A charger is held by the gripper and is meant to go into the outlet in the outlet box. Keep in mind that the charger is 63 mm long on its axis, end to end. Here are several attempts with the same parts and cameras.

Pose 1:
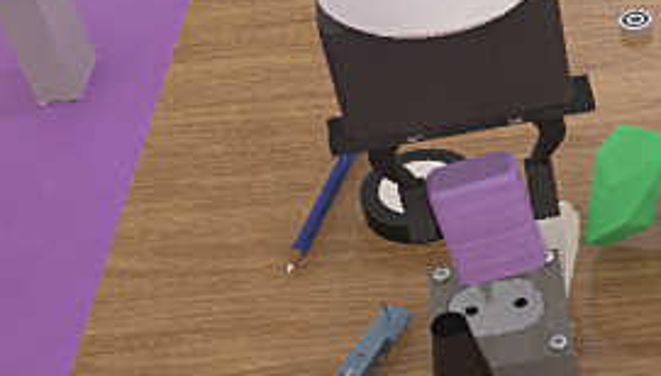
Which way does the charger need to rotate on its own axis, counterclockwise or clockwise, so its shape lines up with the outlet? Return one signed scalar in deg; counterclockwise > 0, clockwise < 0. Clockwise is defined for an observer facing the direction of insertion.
-2
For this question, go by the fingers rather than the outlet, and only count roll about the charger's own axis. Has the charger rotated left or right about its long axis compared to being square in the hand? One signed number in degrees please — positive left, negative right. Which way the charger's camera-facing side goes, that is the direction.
0
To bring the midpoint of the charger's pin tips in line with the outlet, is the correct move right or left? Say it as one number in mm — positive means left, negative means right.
8.1
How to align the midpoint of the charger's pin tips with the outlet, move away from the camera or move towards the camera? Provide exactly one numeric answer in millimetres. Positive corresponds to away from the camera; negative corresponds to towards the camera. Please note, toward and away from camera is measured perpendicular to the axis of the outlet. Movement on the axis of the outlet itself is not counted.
2.6
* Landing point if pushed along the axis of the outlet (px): (517, 307)

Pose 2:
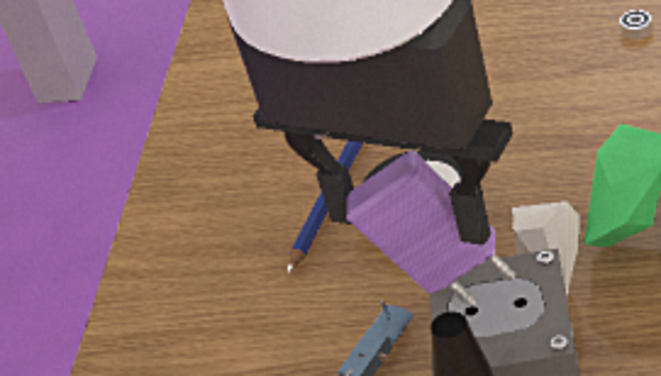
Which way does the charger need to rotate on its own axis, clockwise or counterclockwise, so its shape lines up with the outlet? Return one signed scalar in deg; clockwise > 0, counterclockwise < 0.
0
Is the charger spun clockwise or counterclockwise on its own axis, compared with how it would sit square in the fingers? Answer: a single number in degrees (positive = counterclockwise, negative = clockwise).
28
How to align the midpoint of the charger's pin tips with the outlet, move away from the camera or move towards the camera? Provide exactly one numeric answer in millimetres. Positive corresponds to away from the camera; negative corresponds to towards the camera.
-0.2
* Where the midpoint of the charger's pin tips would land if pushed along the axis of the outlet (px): (495, 306)

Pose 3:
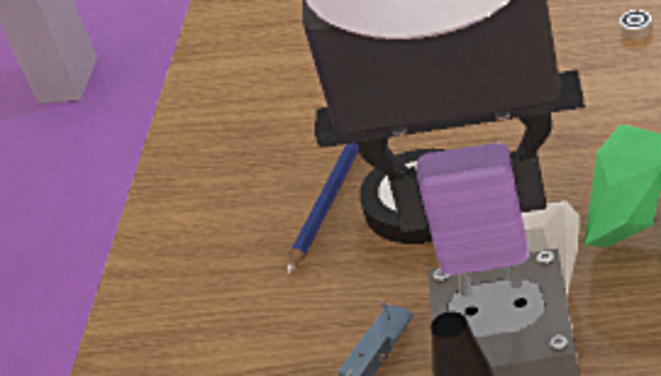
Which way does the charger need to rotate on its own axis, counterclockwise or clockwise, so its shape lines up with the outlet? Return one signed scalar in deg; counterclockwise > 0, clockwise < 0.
0
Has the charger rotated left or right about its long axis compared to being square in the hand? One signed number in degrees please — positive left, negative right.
0
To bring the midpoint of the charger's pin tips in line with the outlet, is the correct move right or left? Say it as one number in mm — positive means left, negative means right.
0.0
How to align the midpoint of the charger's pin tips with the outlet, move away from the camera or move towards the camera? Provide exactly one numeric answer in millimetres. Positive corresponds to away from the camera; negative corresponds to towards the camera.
0.0
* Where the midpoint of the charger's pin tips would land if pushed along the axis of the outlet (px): (495, 306)

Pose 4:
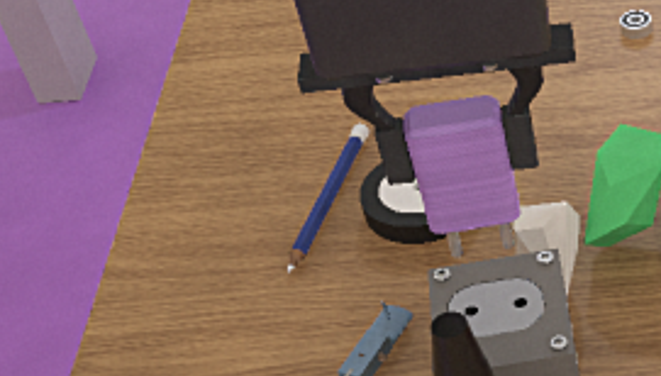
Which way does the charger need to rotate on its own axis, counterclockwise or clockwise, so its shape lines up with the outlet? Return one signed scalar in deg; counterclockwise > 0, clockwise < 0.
0
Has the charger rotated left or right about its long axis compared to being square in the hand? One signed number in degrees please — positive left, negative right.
-3
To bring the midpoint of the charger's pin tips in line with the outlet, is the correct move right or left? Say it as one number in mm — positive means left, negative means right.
0.1
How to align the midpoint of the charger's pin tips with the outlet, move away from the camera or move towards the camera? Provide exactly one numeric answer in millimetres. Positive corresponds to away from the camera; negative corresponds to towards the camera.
0.2
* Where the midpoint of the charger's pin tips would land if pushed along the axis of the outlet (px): (496, 307)

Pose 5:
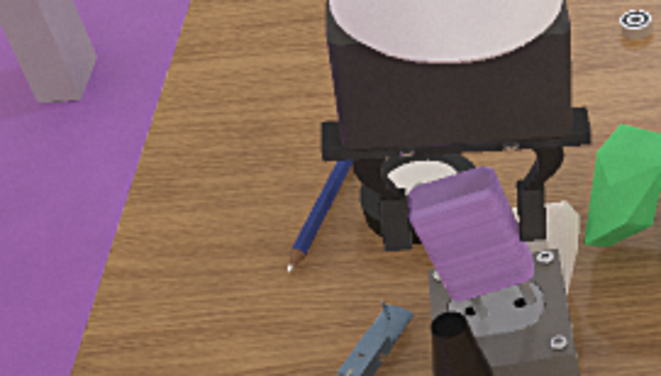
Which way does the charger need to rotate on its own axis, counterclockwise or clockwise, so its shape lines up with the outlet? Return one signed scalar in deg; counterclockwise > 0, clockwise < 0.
0
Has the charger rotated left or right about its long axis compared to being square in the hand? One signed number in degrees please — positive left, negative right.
0
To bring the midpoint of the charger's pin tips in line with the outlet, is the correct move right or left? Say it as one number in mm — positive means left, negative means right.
4.1
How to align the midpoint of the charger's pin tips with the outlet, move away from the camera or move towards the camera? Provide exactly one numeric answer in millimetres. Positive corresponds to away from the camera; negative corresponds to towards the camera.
5.5
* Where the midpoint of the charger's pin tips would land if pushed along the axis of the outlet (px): (508, 314)

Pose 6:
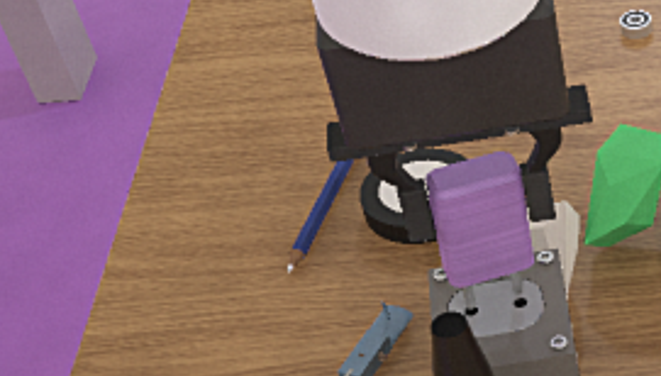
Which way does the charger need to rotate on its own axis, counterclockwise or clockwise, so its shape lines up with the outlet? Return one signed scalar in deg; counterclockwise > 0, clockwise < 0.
-13
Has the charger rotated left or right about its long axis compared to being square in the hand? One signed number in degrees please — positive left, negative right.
-13
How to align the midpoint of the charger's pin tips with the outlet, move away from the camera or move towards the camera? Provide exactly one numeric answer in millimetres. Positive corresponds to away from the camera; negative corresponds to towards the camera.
-3.3
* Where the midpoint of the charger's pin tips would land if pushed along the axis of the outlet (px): (495, 300)
